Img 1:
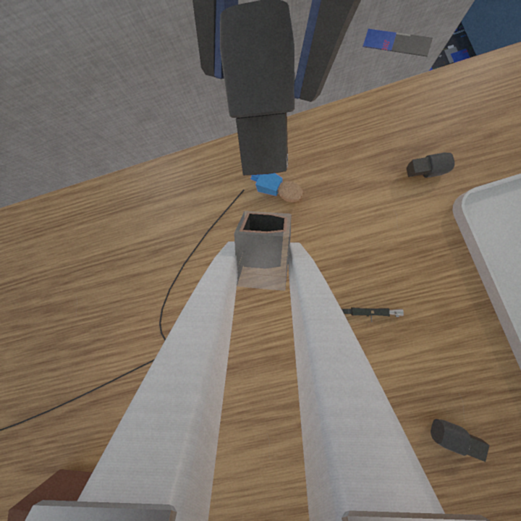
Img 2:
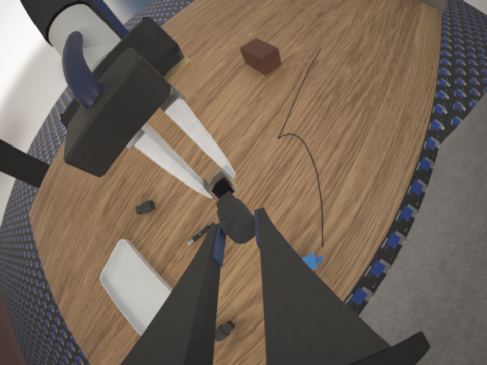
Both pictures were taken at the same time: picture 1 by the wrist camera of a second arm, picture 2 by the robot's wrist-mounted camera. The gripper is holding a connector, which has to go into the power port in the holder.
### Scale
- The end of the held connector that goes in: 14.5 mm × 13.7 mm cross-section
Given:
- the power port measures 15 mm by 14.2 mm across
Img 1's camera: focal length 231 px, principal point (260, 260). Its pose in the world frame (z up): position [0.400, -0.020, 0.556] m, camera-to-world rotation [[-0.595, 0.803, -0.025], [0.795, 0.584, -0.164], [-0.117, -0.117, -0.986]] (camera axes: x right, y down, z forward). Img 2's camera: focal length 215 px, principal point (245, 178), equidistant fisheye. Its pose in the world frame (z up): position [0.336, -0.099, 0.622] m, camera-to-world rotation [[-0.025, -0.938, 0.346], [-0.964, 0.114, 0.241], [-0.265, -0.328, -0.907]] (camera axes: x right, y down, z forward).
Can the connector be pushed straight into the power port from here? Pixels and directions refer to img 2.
No. Tilt the connector's back end 6° left and 2° away from the camera, pivoting on its leading end. Shift the connector 1.2 mm left and 2.4 mm toward the camera. Then slide it straight in.
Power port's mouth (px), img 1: (265, 222)
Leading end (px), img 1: (267, 169)
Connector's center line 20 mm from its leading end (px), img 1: (261, 97)
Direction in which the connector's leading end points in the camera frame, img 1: [0.09, 0.84, 0.54]
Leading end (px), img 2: (227, 203)
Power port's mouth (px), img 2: (222, 190)
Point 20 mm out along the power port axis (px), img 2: (225, 202)
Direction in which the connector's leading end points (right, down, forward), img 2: [-0.30, -0.30, 0.91]
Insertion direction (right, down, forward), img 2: [-0.21, -0.37, 0.91]
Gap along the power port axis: 18.2 mm
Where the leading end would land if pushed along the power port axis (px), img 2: (224, 192)
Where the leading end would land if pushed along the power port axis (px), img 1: (265, 219)
